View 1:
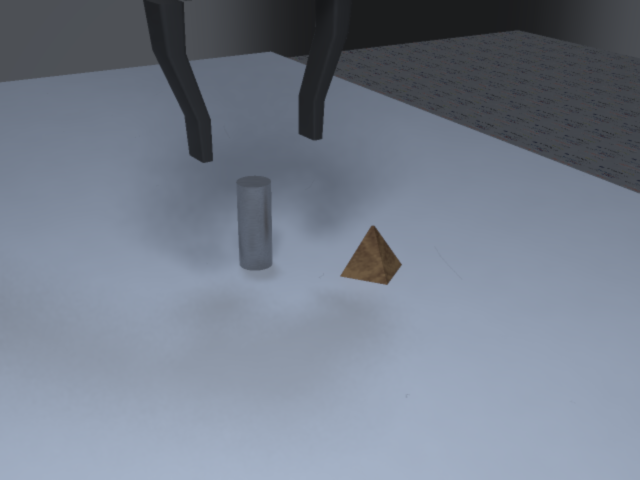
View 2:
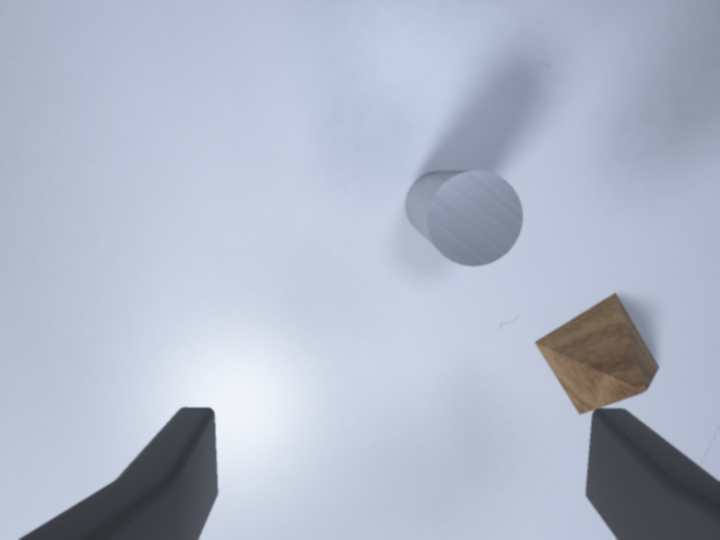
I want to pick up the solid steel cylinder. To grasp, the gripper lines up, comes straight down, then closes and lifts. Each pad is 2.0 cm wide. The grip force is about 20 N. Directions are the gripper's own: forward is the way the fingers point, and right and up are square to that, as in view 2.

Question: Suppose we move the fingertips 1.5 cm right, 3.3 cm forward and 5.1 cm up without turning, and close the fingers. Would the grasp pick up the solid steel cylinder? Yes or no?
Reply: No
